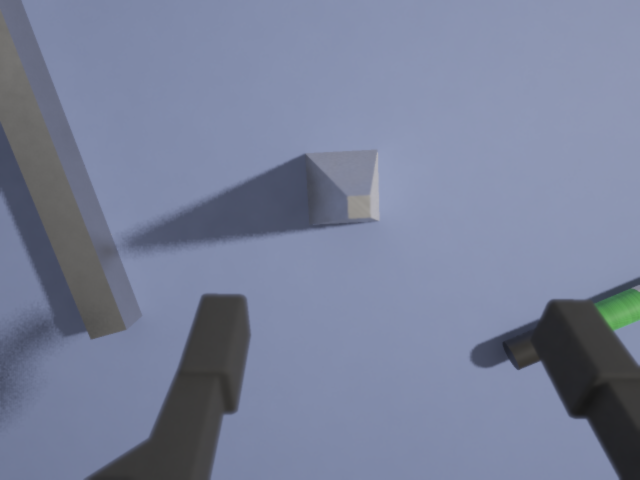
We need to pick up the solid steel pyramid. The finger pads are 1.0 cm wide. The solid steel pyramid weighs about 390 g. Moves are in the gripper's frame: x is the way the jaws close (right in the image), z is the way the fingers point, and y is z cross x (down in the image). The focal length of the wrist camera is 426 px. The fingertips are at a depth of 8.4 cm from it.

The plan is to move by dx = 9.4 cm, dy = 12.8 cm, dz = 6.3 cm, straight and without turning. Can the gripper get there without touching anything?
Yes.

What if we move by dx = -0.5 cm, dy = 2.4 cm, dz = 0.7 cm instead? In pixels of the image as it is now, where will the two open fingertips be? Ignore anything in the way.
(241, 365) and (475, 368)

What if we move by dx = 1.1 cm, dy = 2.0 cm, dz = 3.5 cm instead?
(309, 276) and (504, 279)

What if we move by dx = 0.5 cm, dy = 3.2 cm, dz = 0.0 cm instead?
(279, 409) and (515, 412)
